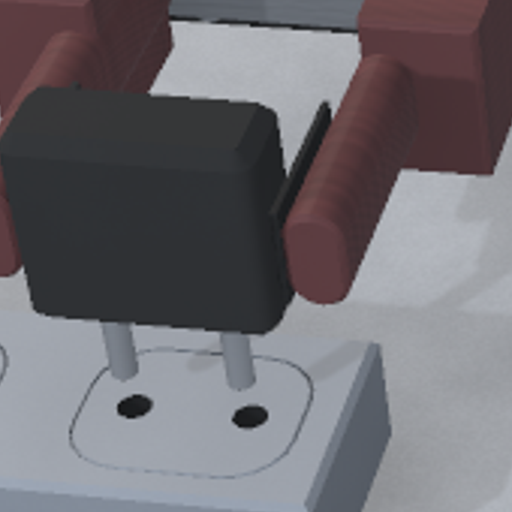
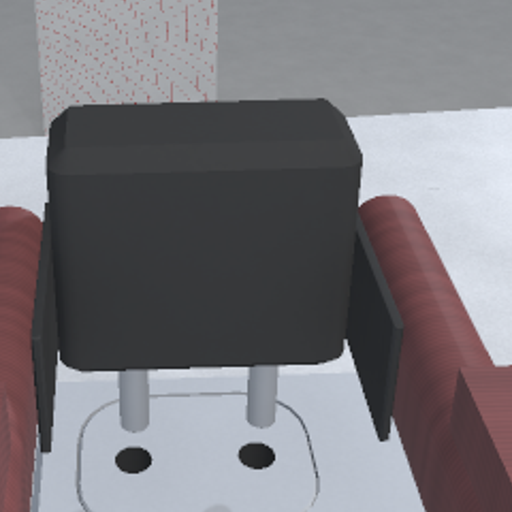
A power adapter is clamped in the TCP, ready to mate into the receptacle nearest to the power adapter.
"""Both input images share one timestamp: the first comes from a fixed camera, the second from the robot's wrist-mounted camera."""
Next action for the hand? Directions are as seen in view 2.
It's lined up and straight, so guide it straight in.
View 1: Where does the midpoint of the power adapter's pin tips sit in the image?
(183, 378)
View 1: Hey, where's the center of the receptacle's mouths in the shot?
(192, 411)
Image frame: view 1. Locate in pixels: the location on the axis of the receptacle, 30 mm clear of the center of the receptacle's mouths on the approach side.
(165, 263)
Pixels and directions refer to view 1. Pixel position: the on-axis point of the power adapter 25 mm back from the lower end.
(160, 253)
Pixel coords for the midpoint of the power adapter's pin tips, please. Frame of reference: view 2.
(197, 422)
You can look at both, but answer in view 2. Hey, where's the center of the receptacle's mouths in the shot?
(195, 457)
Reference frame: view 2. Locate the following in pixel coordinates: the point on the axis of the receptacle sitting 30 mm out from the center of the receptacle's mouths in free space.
(196, 299)
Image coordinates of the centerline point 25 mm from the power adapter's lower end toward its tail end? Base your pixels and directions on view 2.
(199, 287)
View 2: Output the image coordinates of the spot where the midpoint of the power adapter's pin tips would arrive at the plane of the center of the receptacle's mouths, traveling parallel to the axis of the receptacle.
(197, 456)
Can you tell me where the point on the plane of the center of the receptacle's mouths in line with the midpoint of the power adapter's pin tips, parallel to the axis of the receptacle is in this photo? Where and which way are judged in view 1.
(189, 412)
